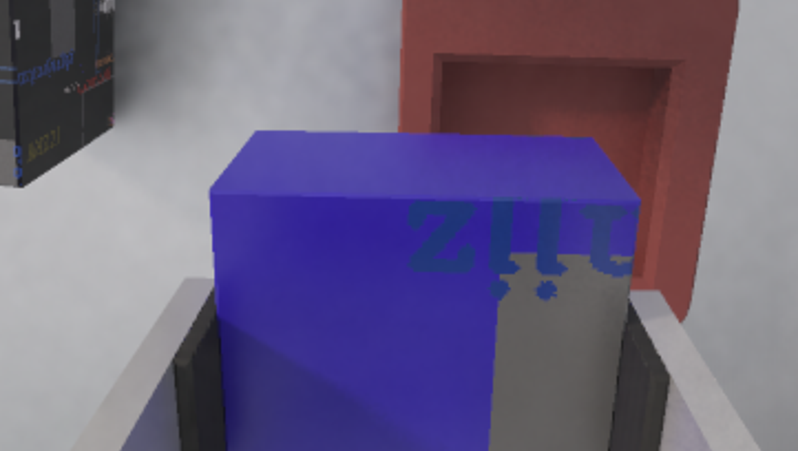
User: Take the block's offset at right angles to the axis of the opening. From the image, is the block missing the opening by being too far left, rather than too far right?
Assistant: Yes
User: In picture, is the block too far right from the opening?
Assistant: No
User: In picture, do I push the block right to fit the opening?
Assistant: Yes
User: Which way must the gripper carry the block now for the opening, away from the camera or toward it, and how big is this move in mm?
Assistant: Away from the camera, 8.1 mm.
